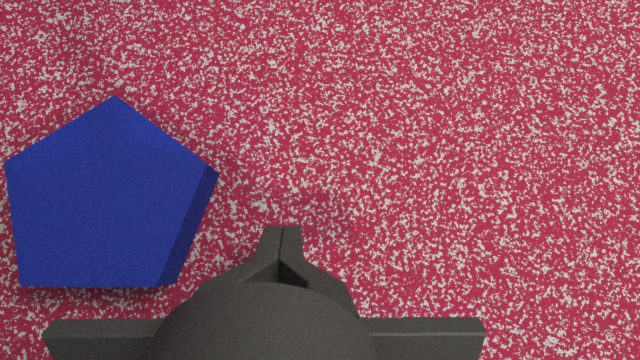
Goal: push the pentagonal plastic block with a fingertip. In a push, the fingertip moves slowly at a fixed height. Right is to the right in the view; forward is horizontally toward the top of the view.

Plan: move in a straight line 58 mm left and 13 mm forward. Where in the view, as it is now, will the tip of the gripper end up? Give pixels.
(142, 206)

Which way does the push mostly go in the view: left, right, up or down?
left

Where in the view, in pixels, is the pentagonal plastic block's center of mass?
(114, 199)

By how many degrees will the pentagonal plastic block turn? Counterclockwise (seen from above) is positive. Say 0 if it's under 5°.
0
